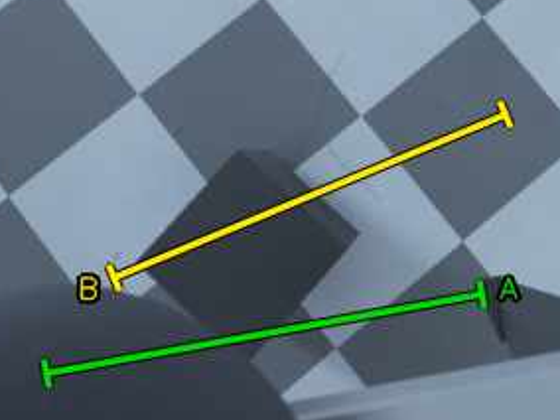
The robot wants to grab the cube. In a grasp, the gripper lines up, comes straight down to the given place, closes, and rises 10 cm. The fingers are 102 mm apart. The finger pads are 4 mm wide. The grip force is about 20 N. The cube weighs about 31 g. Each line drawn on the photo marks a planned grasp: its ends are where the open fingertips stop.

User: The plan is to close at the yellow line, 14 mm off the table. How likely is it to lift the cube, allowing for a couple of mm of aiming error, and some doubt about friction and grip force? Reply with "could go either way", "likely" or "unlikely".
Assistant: likely
